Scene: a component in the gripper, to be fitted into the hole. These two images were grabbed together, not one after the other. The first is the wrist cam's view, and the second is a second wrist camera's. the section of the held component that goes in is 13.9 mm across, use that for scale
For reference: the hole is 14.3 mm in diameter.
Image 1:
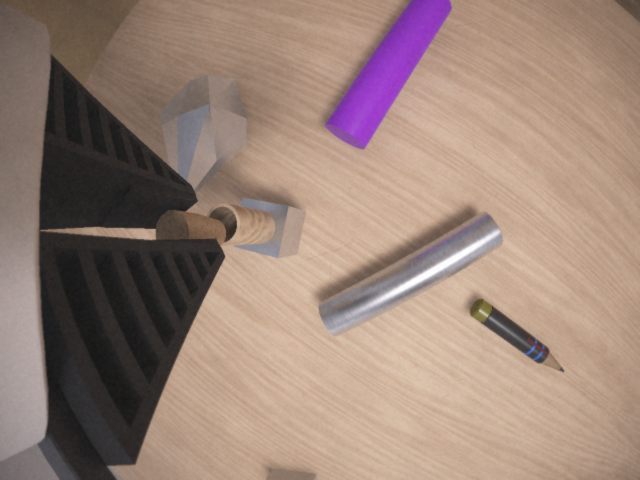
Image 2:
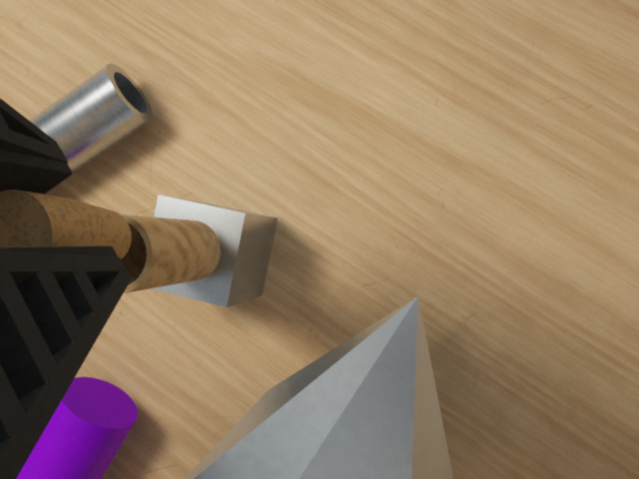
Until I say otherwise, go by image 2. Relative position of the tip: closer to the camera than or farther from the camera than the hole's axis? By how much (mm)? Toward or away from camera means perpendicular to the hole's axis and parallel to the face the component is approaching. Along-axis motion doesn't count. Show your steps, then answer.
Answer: Image 2: tip at [106, 237], hole at [115, 254]
Image 1: tip at [214, 233], hole at [221, 224]
Let g be the gap along the axis, d the offset away from image 2's camera, and s the offset downward in image 2
s ≈ -3.6 mm
In image 2 it looks 1.6 mm out along the axis: 0.54 g + 0.84 d + 0.02 s = 1.6
In image 1 it looks 2.8 mm out along the axis: 0.54 g - 0.84 d + 0.07 s = 2.8
Solving: g = 4.4 mm, d = -0.8 mm
So: 0.8 mm closer

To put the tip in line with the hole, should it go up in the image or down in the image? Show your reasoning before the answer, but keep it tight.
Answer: Tip at [106, 237], hole at [115, 254]
Gap along the axis ≈ 4.3 mm
Pushed straight in, it lands at [119, 237]
Its miss has a component of 16.8 px up in the image
Scale that way ≈ 4.73 px/mm
Offset = 16.8 / 4.73 = 3.6 mm
So: Down
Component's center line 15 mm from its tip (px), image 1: [190, 233]
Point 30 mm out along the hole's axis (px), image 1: [171, 221]
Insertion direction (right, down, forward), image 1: [0.21, 0.00, 0.98]
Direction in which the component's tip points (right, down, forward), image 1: [0.21, 0.00, 0.98]
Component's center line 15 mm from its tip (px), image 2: [55, 236]
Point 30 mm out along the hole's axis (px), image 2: [3, 259]
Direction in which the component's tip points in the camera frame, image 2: [0.21, 0.00, 0.98]
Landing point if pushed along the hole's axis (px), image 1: [220, 233]

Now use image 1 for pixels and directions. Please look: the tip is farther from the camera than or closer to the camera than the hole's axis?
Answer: Farther
